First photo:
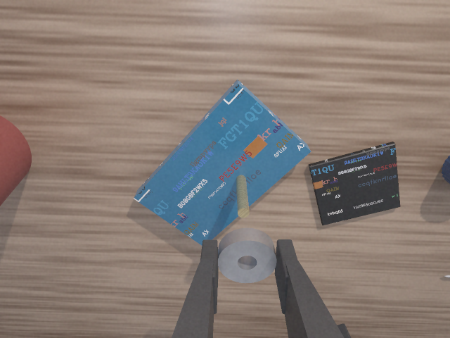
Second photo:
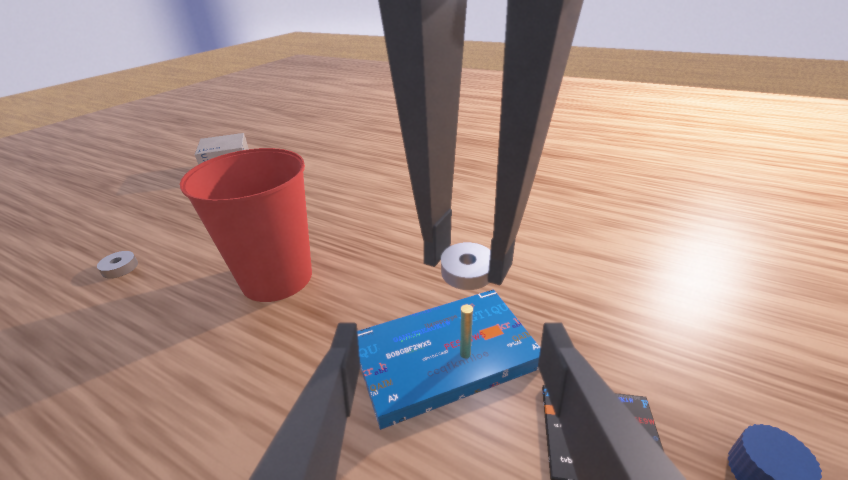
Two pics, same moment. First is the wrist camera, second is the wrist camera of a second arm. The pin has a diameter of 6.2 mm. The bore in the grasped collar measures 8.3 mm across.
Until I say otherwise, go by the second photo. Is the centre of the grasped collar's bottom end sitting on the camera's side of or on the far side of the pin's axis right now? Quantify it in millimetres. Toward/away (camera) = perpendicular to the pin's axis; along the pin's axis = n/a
Camera's side, 1.5 mm
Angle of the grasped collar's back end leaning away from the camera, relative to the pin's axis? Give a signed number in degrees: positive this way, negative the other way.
-2
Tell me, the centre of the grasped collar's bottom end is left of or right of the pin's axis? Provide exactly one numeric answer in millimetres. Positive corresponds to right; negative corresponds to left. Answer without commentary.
-0.4
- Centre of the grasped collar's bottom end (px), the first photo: [246, 249]
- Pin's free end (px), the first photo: [243, 212]
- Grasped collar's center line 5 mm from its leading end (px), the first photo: [246, 257]
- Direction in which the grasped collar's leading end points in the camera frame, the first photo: [0.01, -0.50, 0.87]
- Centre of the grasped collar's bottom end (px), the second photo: [467, 272]
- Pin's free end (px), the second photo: [467, 308]
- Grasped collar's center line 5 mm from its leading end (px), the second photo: [467, 264]
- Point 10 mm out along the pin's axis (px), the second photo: [467, 294]
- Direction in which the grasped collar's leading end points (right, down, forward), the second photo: [0.05, 0.80, 0.59]
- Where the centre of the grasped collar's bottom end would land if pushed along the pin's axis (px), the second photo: [466, 310]
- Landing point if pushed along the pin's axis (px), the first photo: [243, 215]
